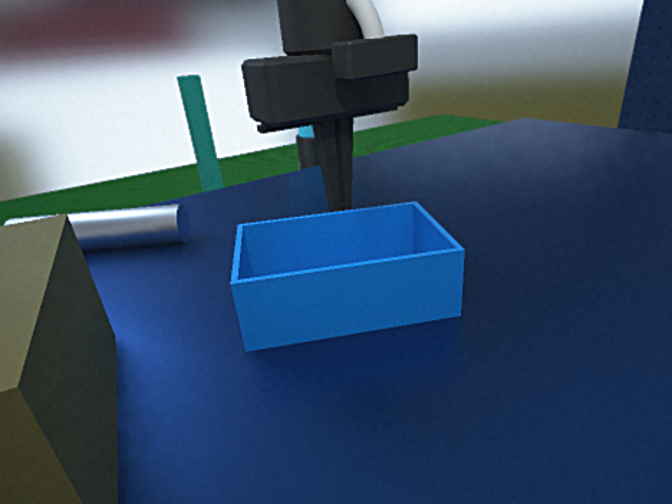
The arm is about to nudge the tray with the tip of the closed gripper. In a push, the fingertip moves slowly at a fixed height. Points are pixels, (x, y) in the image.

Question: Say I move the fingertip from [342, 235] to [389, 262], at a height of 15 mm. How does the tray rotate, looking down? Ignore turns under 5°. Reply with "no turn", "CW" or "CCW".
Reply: CW

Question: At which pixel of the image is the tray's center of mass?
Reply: [342, 275]

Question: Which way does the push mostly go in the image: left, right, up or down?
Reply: right
